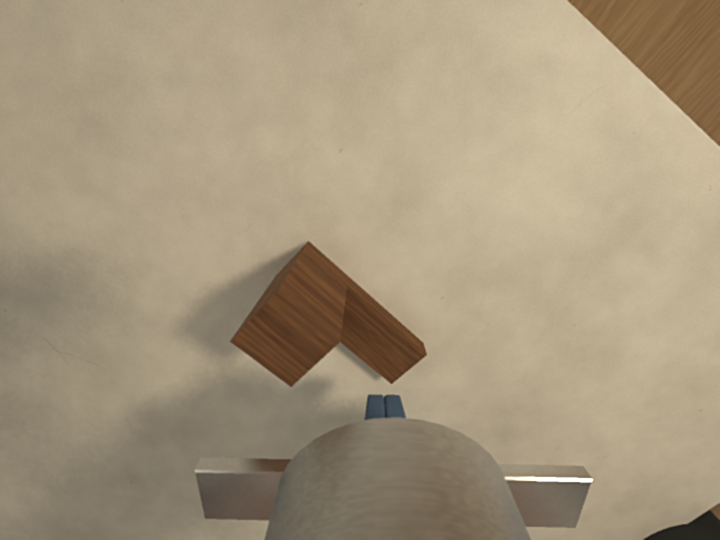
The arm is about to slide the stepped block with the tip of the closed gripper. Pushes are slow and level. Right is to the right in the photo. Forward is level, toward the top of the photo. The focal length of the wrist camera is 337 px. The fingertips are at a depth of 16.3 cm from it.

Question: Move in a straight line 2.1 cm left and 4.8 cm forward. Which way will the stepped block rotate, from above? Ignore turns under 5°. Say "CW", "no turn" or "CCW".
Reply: CCW
